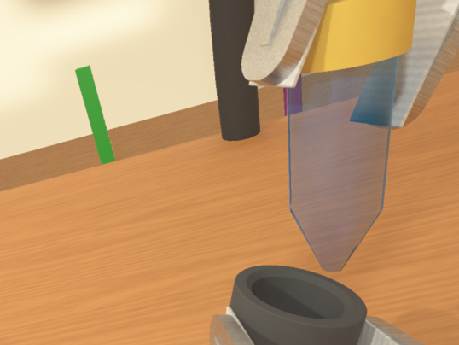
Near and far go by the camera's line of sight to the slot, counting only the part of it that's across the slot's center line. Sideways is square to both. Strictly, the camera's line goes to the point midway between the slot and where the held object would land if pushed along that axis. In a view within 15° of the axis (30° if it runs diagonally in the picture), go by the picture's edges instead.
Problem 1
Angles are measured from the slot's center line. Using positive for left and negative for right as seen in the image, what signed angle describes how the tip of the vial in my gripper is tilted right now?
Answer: -11°
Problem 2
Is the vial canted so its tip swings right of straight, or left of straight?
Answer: Right
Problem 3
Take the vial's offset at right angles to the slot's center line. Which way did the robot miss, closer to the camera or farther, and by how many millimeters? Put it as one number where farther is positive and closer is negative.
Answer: +18.7 mm
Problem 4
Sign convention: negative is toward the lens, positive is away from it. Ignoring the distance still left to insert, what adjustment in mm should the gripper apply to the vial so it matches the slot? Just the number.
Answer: -18.7
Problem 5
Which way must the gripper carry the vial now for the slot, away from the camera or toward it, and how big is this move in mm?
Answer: Toward the camera, 18.7 mm.
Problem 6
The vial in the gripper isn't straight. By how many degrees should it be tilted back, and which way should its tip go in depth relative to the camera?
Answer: 13°, tip toward the camera
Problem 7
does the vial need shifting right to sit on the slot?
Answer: no
